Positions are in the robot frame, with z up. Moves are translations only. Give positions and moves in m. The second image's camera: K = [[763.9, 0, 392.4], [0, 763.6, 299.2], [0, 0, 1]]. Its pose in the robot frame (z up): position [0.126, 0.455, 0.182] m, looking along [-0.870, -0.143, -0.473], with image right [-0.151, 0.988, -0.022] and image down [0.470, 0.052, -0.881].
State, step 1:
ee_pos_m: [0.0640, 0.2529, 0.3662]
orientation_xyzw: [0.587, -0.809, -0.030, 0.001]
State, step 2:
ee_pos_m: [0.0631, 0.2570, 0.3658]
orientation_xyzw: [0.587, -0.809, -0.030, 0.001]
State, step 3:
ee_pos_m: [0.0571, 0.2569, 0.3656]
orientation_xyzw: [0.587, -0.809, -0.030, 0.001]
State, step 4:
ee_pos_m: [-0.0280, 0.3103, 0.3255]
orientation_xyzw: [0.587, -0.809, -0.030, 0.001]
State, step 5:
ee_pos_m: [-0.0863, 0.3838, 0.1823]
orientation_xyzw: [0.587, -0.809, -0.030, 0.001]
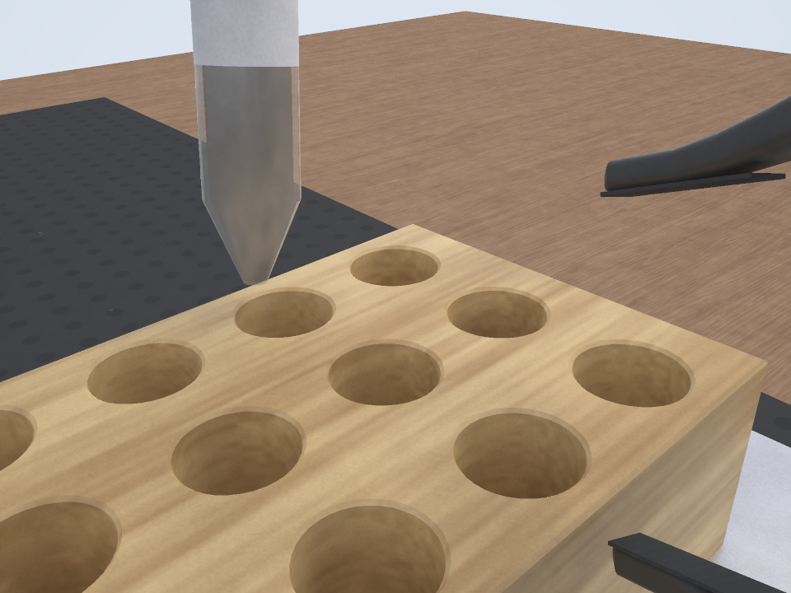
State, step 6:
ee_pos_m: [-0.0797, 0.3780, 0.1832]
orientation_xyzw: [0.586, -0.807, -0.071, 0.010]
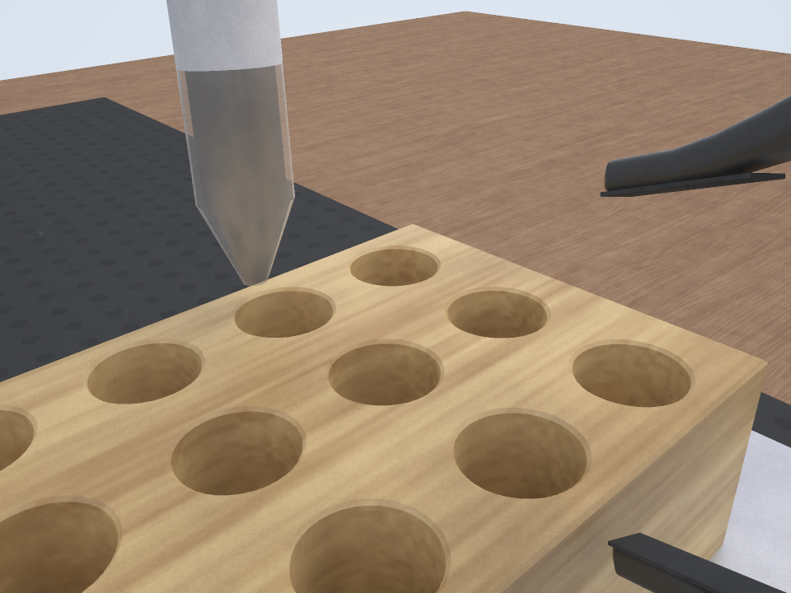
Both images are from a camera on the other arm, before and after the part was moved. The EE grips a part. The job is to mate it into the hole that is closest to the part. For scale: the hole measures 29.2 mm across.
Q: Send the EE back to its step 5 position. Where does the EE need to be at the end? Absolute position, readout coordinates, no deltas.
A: [-0.0863, 0.3838, 0.1823]
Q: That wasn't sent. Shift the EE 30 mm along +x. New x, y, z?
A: [-0.0497, 0.3780, 0.1832]
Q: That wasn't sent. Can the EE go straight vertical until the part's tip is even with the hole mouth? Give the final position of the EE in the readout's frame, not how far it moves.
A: [-0.0797, 0.3780, 0.1759]
